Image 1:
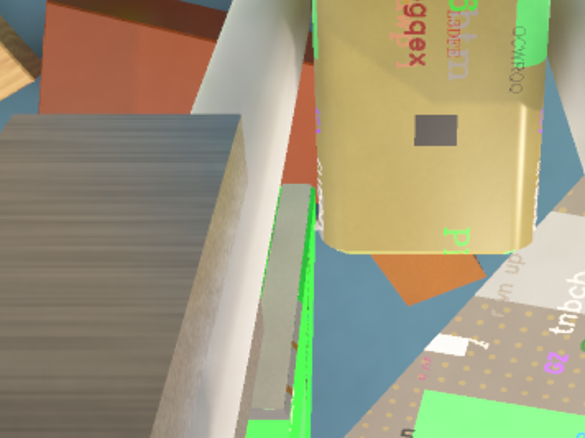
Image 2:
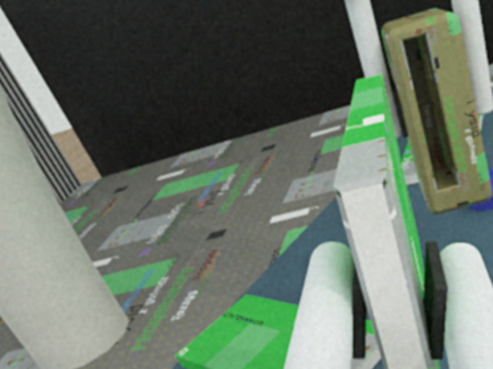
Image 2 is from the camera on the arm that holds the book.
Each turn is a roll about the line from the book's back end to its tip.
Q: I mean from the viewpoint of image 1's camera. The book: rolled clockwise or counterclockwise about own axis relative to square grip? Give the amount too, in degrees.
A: clockwise, 14°
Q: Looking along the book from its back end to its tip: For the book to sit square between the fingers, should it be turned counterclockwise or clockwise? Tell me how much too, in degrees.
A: clockwise, 14°
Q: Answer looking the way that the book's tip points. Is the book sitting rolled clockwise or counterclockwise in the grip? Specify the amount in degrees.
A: counterclockwise, 14°
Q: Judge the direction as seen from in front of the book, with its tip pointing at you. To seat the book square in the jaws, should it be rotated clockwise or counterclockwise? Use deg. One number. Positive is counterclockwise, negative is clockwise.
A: 14
